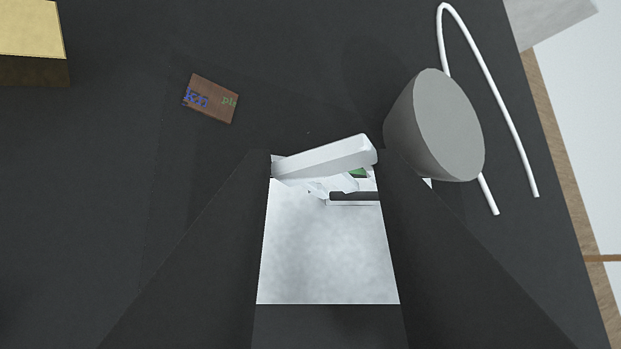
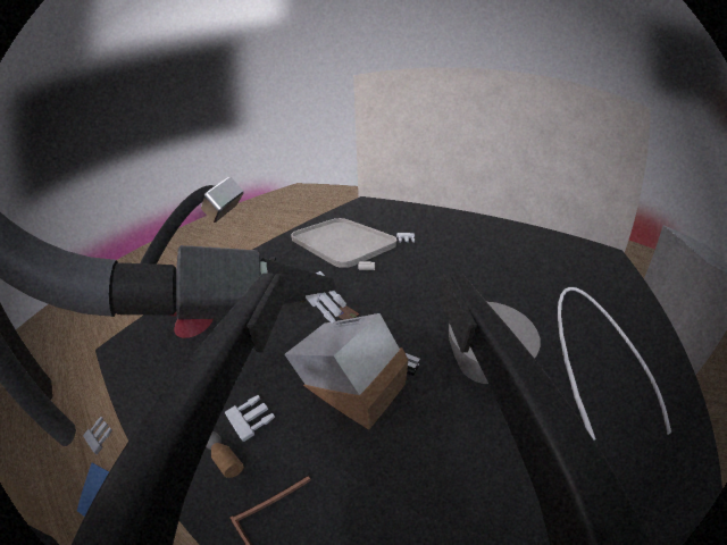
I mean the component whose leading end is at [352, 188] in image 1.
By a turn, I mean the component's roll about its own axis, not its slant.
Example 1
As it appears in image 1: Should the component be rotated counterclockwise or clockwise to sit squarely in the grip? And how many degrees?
5° clockwise
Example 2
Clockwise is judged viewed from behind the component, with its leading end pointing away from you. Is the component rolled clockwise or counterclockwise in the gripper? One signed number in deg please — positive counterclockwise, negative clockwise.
5
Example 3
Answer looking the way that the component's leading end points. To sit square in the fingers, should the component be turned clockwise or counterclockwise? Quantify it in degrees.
5° clockwise
